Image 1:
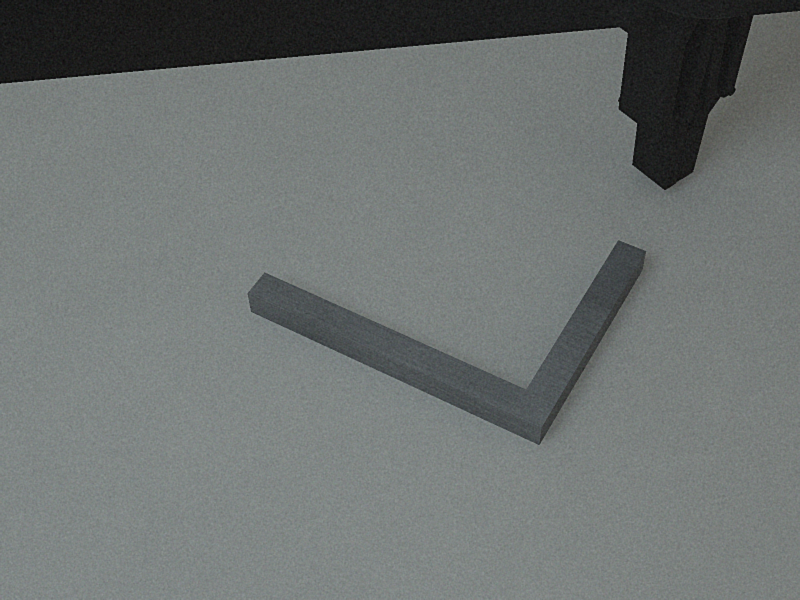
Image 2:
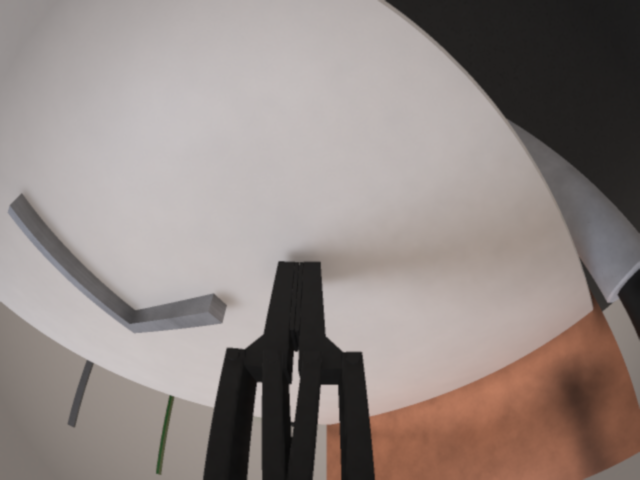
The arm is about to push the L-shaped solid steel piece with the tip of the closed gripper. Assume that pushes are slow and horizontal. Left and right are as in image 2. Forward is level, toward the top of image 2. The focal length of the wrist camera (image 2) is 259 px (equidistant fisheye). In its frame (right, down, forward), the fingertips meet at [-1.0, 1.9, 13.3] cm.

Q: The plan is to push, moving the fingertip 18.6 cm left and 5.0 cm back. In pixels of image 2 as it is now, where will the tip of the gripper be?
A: [99, 302]

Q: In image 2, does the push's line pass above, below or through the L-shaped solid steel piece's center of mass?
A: Below it

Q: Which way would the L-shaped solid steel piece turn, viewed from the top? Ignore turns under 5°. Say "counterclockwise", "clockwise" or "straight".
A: clockwise

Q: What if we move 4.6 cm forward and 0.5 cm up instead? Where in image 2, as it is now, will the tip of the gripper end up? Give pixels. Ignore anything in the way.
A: [293, 211]
